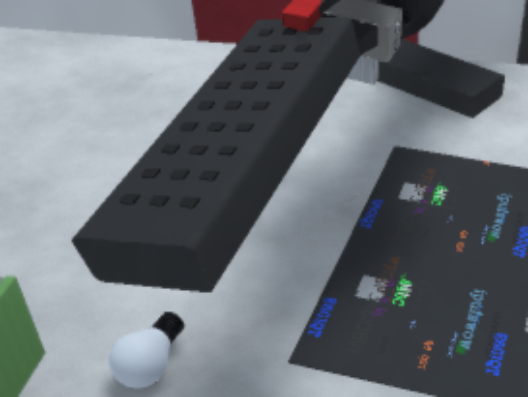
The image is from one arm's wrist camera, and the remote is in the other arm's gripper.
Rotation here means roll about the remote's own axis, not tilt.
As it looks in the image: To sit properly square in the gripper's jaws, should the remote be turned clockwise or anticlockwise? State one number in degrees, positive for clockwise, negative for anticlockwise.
14
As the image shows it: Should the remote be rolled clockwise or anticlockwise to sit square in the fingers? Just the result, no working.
clockwise
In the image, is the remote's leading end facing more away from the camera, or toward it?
toward
